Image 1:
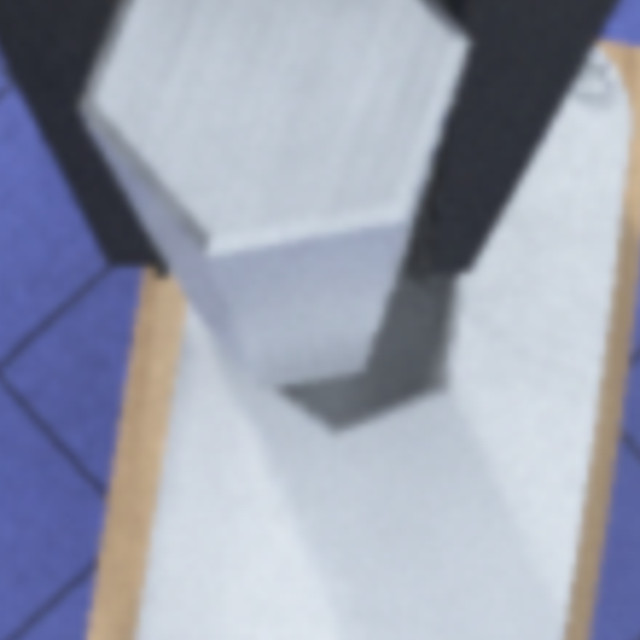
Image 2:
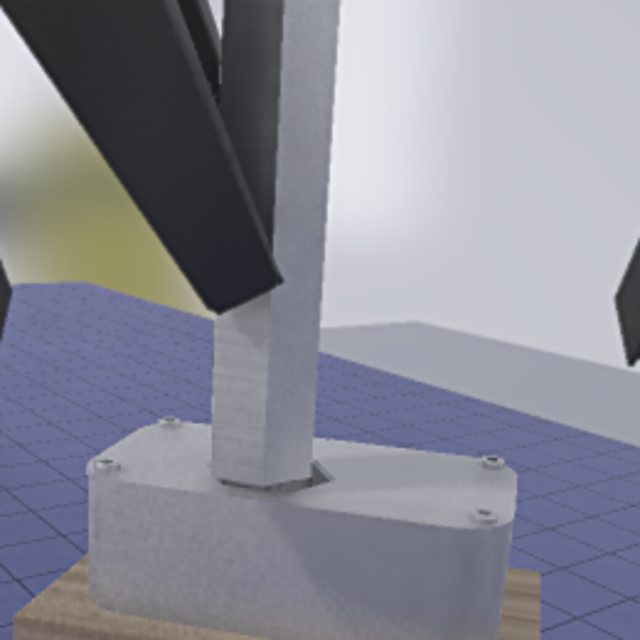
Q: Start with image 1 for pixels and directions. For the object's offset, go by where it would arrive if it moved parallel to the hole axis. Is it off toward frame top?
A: Yes

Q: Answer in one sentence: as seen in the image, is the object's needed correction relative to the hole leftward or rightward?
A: Its needed correction is rightward.

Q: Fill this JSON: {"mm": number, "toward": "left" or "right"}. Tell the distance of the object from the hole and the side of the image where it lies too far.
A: {"mm": 6.0, "toward": "left"}

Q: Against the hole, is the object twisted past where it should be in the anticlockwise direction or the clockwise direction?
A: clockwise

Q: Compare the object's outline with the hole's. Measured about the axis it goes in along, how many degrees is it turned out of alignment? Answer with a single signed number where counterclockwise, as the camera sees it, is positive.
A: -11 degrees

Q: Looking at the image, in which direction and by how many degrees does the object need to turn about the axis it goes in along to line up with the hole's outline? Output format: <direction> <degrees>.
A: counterclockwise 11
